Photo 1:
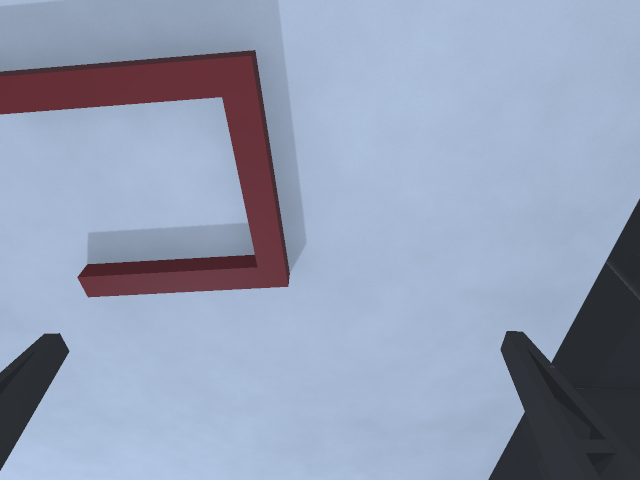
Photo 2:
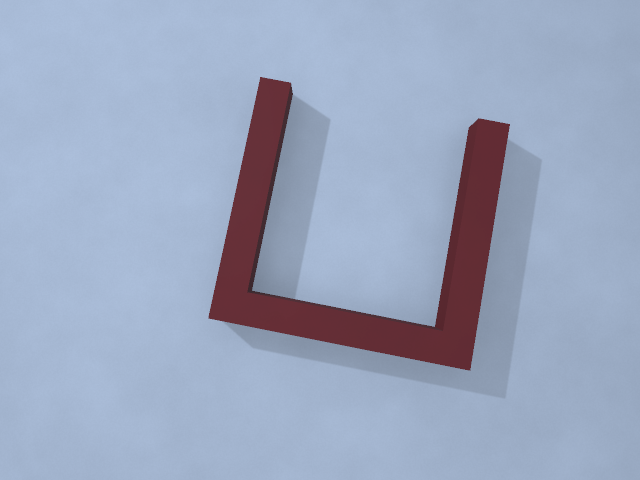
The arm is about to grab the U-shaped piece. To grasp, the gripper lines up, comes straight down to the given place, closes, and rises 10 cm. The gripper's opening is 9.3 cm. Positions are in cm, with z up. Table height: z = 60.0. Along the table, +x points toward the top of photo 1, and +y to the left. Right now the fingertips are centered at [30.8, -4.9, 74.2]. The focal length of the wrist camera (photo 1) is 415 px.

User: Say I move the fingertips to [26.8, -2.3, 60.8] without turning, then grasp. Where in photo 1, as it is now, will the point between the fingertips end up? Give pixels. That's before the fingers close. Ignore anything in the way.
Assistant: [257, 199]

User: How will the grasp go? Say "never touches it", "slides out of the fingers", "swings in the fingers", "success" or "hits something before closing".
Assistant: success

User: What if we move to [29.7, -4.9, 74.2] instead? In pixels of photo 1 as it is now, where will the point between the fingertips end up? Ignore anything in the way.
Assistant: [284, 375]

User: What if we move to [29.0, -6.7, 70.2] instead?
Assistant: [352, 286]

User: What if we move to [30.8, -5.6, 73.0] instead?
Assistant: [312, 304]
